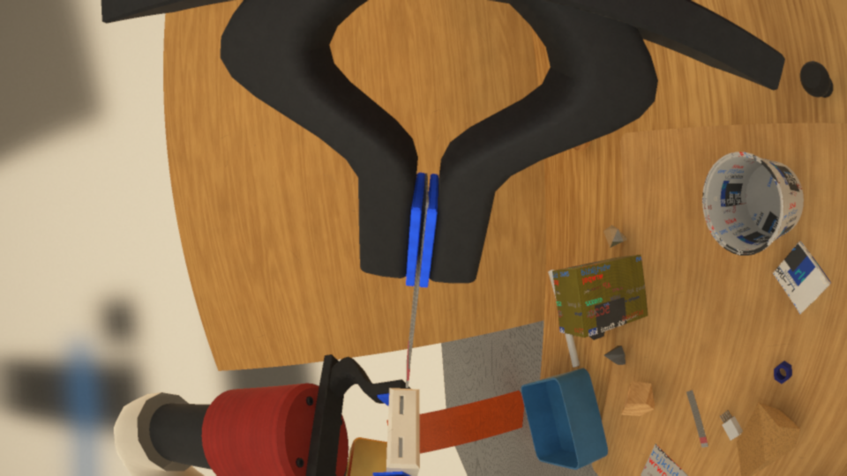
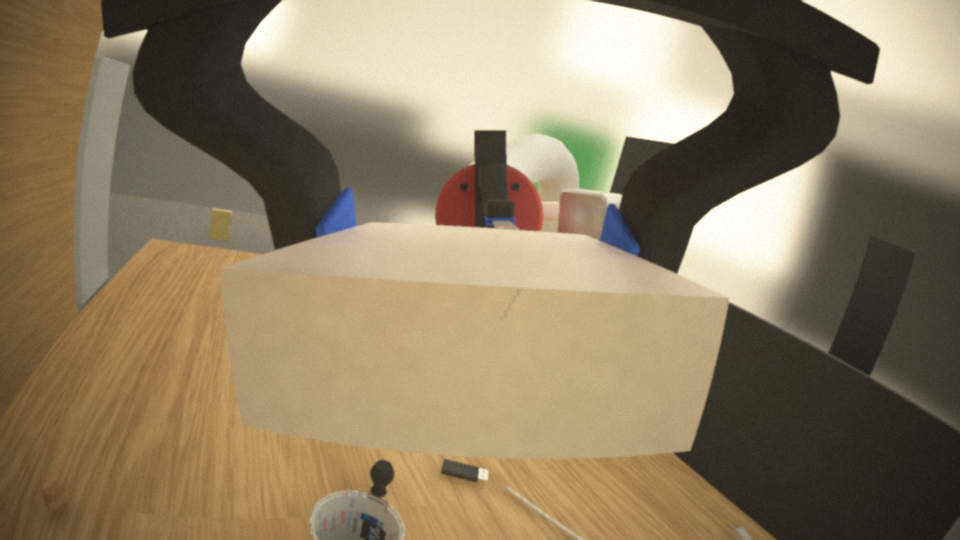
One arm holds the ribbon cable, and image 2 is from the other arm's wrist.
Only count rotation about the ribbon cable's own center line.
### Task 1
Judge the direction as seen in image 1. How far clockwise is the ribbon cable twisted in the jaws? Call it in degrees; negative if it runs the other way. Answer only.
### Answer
-4
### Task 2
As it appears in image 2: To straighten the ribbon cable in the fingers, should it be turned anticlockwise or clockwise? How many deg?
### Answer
4° anticlockwise
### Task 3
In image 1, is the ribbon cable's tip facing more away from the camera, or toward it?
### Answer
Away
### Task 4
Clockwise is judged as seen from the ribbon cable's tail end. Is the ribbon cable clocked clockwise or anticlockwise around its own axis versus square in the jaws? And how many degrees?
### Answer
4° anticlockwise
